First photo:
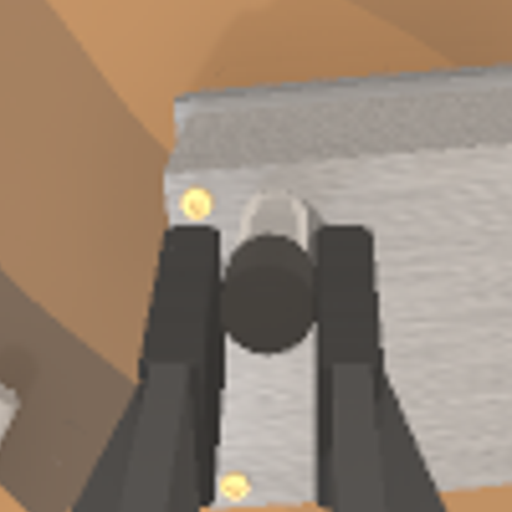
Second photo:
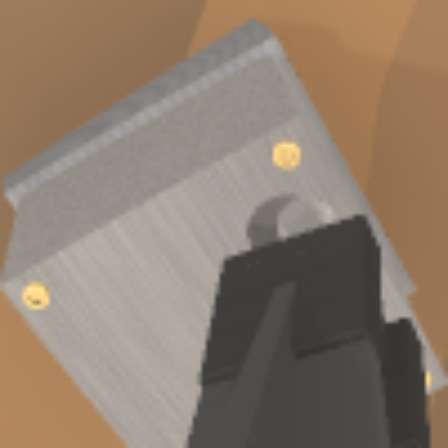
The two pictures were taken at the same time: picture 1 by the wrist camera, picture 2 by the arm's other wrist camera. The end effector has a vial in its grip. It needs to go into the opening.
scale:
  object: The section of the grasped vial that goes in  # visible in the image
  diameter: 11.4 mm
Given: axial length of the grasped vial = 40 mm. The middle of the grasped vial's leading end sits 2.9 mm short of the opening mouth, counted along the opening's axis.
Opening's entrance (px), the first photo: x=283, y=237
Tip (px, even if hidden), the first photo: x=274, y=218
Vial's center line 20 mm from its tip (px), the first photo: x=271, y=259
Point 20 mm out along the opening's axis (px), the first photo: x=281, y=279
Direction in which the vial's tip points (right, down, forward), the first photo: [0.00, -0.31, 0.95]
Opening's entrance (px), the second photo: x=285, y=230
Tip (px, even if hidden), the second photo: x=304, y=221
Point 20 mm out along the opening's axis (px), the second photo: x=300, y=278
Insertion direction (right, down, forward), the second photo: [-0.20, -0.43, 0.88]
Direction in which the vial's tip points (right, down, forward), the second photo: [-0.20, -0.43, 0.88]
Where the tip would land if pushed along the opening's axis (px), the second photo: x=302, y=215
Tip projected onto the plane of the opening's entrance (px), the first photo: x=275, y=213
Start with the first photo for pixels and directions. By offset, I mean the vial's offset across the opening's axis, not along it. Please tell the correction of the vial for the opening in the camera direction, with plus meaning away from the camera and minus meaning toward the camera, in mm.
+4 mm
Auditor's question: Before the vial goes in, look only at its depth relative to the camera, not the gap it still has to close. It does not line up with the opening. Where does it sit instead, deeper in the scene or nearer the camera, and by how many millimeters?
Nearer the camera, 4 mm
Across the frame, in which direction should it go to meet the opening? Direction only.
right
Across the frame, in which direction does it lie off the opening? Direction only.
left
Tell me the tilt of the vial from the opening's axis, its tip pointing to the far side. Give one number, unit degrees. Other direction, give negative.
0
